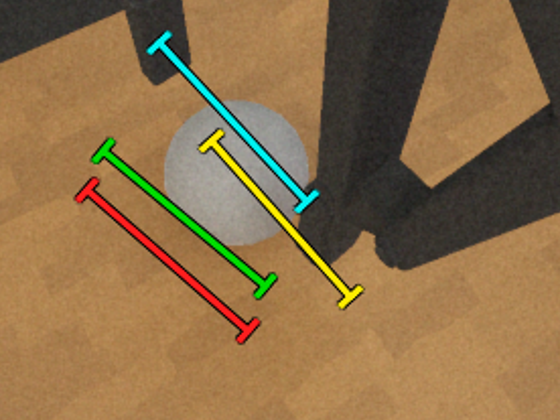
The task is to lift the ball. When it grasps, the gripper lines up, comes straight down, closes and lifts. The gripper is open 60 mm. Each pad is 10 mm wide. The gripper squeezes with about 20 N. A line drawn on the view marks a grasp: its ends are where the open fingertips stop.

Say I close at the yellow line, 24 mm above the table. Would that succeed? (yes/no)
no
